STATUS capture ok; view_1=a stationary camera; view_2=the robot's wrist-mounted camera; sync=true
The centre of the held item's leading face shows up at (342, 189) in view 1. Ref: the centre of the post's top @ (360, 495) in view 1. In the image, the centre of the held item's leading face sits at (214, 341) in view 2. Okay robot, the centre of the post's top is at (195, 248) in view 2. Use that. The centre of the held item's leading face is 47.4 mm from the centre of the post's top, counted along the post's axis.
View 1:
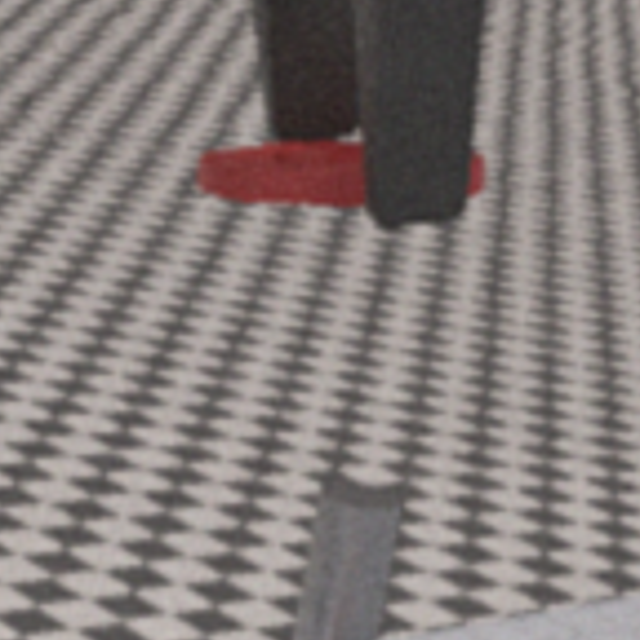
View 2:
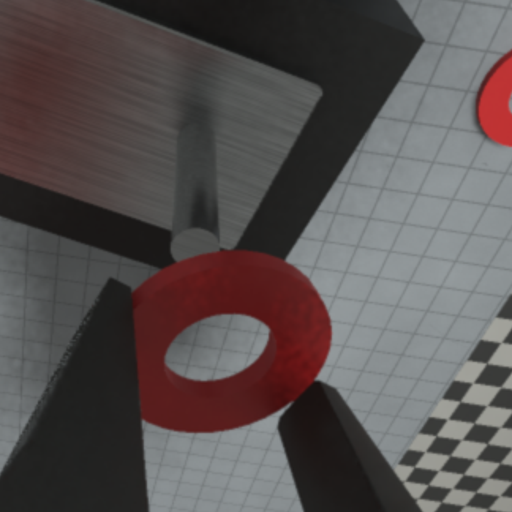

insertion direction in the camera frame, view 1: [-0.16, 0.93, 0.34]
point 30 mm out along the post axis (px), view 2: (194, 328)
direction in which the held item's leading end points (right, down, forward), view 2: [-0.10, -0.64, 0.76]
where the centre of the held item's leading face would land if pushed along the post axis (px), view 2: (211, 205)
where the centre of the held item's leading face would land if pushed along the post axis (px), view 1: (289, 500)

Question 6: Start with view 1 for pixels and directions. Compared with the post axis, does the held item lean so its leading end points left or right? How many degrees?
right, 10 deg

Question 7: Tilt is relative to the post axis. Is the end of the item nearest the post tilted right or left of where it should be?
right

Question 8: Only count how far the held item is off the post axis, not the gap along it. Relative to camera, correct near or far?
Far

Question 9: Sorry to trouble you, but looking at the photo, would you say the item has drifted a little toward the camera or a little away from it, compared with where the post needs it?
toward

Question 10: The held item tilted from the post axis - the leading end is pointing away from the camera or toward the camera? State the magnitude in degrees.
toward, 6 deg

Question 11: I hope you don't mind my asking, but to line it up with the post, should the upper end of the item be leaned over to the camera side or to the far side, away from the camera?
Camera side

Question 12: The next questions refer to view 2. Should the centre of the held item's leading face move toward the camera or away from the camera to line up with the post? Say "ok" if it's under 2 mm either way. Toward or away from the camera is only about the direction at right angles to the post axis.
away

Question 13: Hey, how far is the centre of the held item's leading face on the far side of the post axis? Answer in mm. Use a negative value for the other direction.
-12.4

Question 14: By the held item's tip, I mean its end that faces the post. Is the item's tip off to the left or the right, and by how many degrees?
The left, 11°
